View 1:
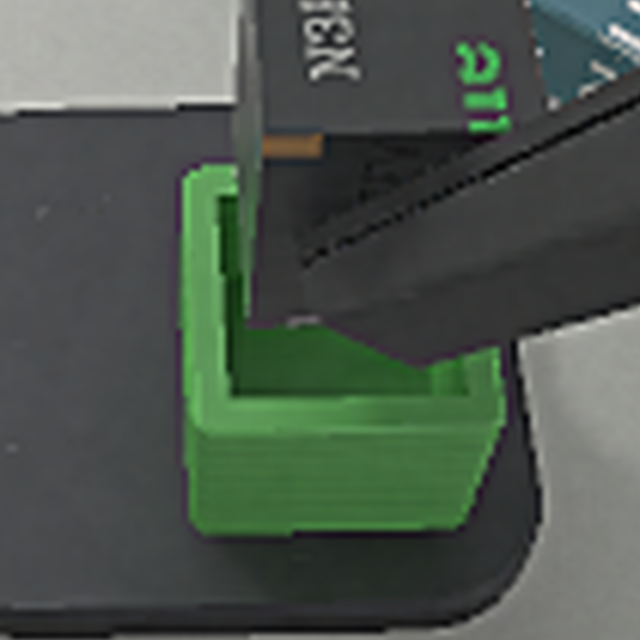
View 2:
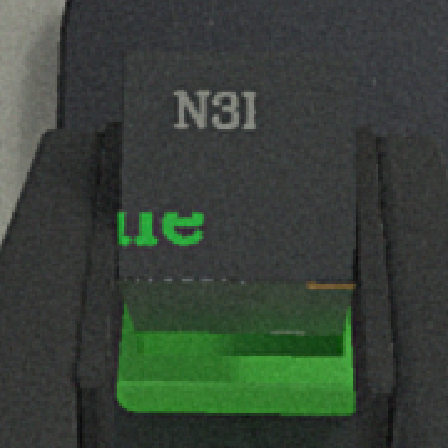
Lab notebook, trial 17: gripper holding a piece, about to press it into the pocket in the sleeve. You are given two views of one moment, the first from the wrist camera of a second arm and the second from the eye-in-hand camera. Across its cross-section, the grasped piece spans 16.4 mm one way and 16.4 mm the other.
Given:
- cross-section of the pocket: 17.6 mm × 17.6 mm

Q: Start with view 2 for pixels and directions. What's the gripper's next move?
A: It's lined up and straight, so slide it straight in.
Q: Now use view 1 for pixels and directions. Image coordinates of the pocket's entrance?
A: [337, 290]
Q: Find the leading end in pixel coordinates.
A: [354, 221]
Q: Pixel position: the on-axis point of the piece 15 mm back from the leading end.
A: [375, 106]
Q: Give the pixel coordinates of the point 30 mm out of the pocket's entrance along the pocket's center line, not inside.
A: [376, 65]
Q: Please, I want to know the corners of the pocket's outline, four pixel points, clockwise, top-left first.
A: [216, 194], [438, 188], [468, 394], [228, 400]
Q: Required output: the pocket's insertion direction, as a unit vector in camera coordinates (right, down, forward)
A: [0.03, 0.58, 0.81]
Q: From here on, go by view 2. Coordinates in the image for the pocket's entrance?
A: [242, 252]
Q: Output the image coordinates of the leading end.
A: [240, 232]
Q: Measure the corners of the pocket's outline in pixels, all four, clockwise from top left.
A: [142, 150], [346, 154], [345, 357], [136, 353]
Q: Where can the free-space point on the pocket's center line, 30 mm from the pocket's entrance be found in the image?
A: [244, 178]
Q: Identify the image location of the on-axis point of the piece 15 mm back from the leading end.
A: [239, 194]
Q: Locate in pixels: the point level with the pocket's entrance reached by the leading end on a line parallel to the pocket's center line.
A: [240, 256]
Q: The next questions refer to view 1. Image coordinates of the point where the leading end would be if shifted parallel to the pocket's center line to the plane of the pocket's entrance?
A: [341, 292]
